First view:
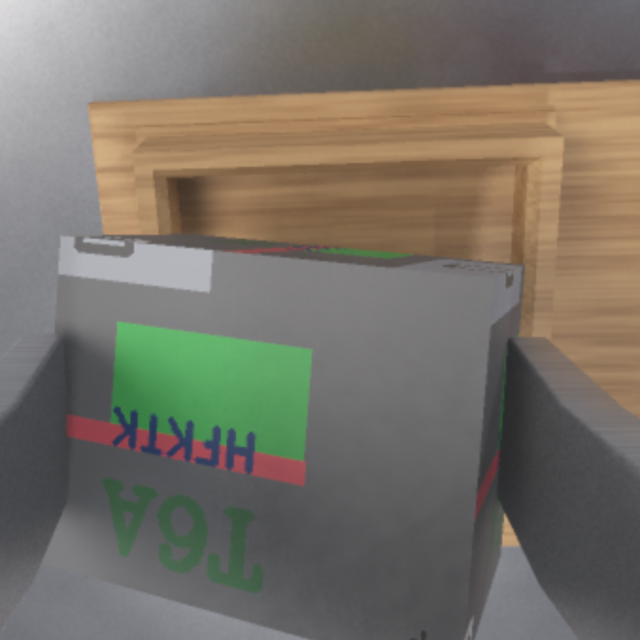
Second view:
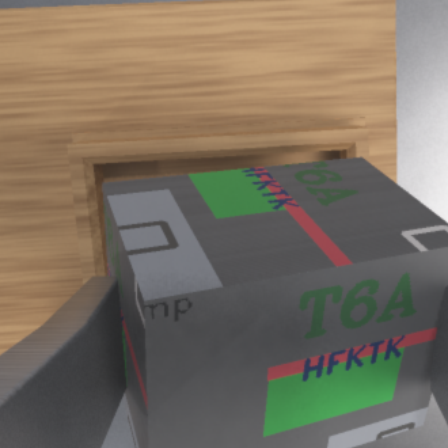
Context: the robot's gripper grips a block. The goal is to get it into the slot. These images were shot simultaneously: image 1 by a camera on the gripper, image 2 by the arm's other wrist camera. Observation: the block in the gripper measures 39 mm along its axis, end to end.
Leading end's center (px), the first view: [335, 382]
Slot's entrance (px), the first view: [347, 309]
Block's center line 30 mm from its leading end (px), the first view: [267, 421]
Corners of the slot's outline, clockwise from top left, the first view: [164, 180], [530, 168], [516, 429], [188, 433]
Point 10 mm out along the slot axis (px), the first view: [349, 333]
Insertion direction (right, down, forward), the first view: [0.06, -0.32, 0.94]
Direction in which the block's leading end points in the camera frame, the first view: [0.38, 0.00, 0.93]
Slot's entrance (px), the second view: [228, 257]
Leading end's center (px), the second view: [238, 259]
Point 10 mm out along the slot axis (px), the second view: [227, 268]
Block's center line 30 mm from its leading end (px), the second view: [291, 343]
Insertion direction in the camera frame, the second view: [-0.07, -0.18, 0.98]
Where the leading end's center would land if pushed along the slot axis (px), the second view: [237, 239]
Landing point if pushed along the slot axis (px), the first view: [334, 333]
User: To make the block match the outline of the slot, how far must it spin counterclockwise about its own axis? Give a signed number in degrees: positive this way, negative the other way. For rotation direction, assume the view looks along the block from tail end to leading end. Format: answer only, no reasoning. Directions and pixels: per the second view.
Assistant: 3
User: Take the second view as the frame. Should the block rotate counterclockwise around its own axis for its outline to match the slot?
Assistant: Yes
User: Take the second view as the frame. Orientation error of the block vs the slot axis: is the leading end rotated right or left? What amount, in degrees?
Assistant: Left, 19 degrees
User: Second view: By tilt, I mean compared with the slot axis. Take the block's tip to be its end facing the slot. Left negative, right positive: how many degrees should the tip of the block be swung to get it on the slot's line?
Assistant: 19°
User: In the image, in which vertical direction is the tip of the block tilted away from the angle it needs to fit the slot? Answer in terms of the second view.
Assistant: Up
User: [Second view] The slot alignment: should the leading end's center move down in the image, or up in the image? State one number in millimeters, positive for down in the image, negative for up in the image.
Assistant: 5
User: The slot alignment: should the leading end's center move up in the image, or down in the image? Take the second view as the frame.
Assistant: Down
